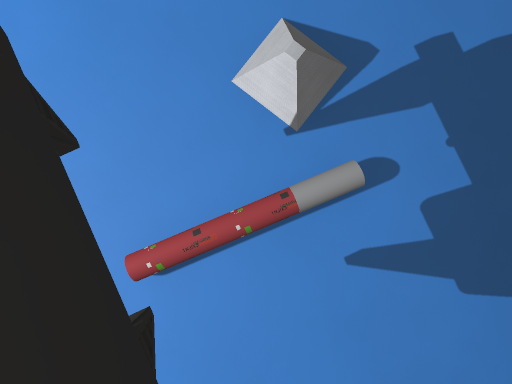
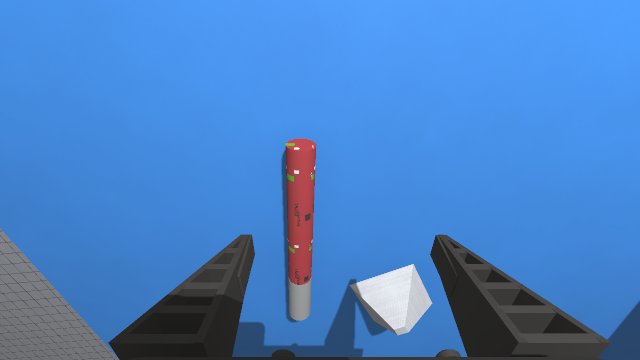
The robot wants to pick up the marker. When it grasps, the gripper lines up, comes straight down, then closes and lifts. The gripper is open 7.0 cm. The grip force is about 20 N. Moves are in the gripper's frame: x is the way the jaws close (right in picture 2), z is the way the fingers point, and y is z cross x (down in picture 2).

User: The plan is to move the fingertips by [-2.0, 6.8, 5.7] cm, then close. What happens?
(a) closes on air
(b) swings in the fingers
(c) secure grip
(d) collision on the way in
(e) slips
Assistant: c

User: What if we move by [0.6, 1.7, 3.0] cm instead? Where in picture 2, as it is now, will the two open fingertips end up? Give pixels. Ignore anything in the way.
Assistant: [281, 228] and [417, 228]
